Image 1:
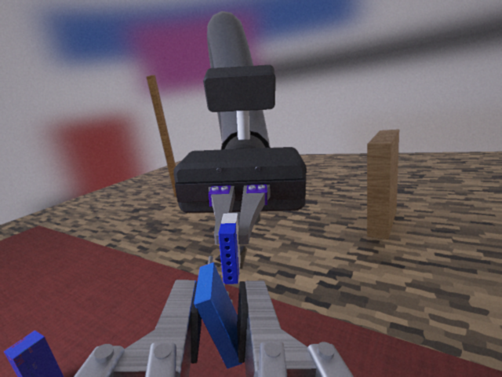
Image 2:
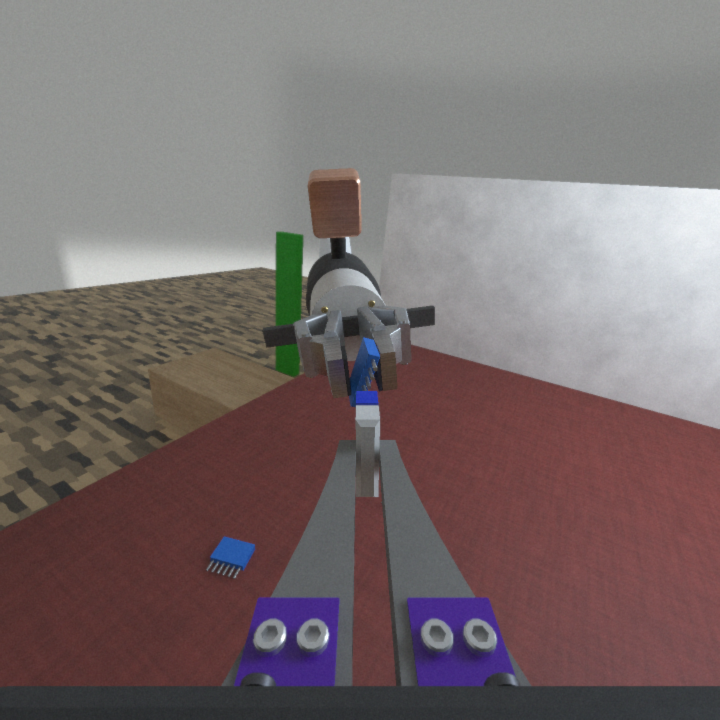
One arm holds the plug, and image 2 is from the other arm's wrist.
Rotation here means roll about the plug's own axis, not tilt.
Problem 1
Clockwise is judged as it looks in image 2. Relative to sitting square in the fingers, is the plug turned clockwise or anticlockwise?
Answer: clockwise
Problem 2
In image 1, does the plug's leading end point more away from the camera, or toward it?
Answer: away
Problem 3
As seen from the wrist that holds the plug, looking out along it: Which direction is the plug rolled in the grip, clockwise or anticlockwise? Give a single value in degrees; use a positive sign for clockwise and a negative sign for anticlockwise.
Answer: -23
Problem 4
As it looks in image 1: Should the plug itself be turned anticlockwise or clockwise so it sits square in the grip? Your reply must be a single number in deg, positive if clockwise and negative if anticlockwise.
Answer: 23
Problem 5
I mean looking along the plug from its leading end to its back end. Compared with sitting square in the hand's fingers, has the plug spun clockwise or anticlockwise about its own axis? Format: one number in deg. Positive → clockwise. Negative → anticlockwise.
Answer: 23
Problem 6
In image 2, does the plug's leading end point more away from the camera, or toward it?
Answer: toward
